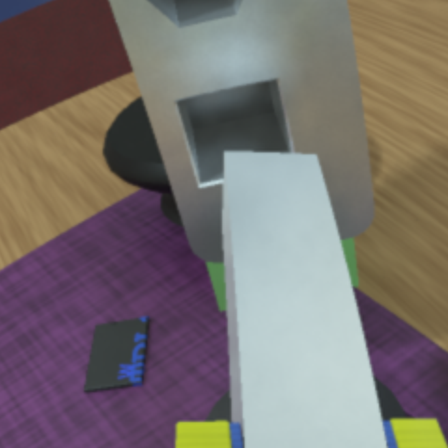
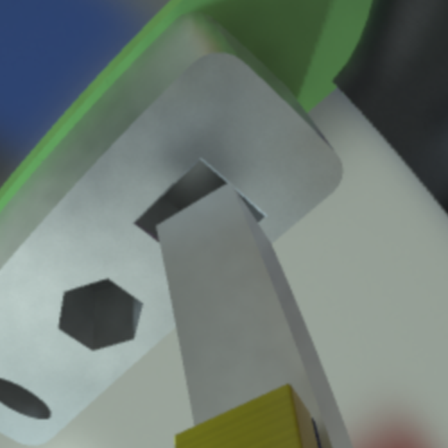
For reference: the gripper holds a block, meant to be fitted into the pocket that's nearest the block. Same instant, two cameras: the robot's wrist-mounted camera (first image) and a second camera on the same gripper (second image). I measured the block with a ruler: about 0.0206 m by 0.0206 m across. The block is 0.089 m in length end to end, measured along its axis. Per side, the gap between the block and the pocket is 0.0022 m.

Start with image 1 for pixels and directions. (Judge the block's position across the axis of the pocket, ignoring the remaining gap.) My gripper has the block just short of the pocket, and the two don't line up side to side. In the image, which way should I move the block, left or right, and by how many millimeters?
Left, 4 mm
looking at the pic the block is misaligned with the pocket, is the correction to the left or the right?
to the left
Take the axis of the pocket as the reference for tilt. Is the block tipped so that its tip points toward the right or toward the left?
Its tip points toward the right.
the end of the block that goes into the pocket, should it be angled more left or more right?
left
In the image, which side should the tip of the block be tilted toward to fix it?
Left
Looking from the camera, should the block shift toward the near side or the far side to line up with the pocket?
Near side
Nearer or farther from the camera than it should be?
farther
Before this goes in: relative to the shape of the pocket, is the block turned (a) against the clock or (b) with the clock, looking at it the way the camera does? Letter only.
b
